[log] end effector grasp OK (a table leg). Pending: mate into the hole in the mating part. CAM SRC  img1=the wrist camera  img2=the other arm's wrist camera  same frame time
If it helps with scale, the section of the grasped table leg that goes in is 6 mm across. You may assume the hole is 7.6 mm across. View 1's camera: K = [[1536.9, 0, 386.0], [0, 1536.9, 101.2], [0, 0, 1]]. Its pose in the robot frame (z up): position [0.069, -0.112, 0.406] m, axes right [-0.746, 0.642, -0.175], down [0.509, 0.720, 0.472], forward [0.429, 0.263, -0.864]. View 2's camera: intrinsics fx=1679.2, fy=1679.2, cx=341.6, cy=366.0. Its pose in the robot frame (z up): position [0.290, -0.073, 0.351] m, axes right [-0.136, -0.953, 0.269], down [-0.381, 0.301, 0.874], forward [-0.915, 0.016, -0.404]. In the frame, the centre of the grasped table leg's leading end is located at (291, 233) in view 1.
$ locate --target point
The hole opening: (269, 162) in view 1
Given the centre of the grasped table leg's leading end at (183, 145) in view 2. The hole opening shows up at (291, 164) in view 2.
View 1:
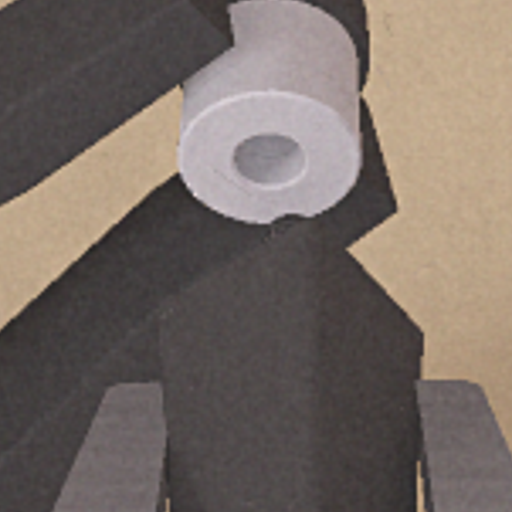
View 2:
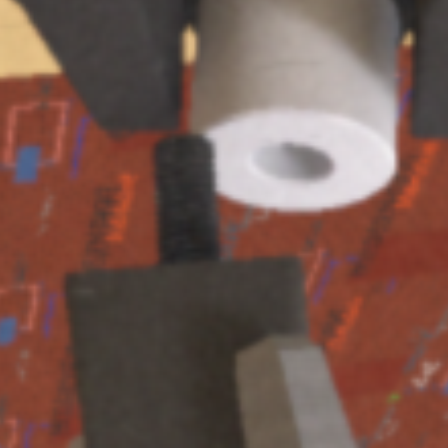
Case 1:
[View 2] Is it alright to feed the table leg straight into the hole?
No. Tilt the table leg's rear end 7° to the left and 5° nearer to the camera, pivoting on its tip. Shift the table leg 10 mm to the right and 3 mm further from the camera. Then push it straight in.
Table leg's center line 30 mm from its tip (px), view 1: (292, 427)
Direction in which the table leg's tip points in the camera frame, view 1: [-0.05, -0.55, 0.84]
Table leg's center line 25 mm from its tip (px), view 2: (198, 406)
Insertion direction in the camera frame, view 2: [0.03, -0.93, 0.36]
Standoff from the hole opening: 1 mm
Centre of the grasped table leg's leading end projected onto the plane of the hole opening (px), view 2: (183, 140)
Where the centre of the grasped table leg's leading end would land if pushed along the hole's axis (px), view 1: (291, 229)
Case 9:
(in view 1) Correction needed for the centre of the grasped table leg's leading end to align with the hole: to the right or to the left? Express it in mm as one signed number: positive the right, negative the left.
-3
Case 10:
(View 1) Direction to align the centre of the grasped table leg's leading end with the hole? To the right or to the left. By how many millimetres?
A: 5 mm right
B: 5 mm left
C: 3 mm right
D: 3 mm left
D
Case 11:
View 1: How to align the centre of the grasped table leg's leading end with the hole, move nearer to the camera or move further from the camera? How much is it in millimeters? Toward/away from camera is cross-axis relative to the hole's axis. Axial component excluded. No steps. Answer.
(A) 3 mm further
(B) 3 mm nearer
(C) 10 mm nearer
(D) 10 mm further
C
